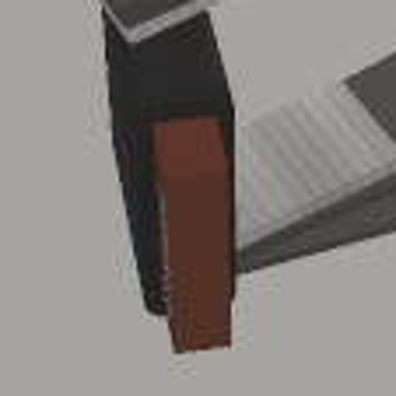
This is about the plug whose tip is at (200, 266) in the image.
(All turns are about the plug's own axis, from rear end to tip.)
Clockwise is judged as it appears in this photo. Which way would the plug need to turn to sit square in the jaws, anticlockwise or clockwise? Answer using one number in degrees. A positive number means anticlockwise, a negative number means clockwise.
+11
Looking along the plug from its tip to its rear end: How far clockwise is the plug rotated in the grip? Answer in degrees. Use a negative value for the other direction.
+11
